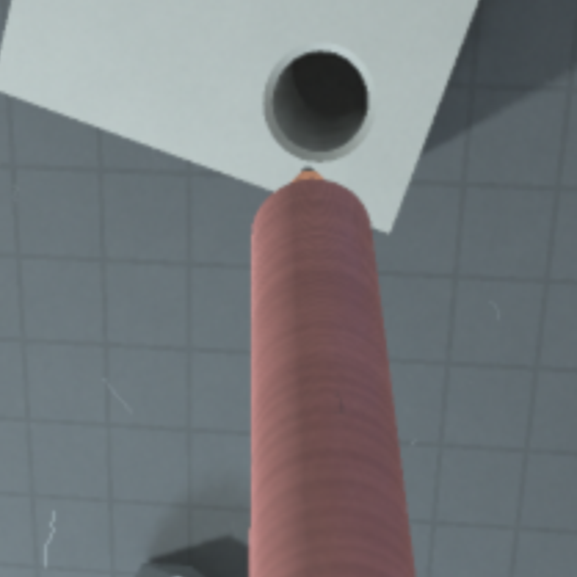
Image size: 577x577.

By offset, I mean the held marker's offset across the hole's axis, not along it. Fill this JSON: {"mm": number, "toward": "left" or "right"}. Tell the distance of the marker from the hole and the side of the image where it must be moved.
{"mm": 3.0, "toward": "left"}
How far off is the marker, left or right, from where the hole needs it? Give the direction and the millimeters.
3.0 mm right
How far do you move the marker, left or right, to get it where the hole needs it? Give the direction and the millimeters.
3.0 mm left
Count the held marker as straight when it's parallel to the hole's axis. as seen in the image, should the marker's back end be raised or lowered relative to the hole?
it should be raised.
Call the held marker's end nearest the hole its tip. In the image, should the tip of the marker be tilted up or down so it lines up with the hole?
down
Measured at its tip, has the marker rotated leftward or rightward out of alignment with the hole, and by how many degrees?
Leftward, 7°
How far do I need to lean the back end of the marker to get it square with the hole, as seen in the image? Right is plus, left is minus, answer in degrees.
-7°
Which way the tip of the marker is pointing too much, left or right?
It points too much to the left.
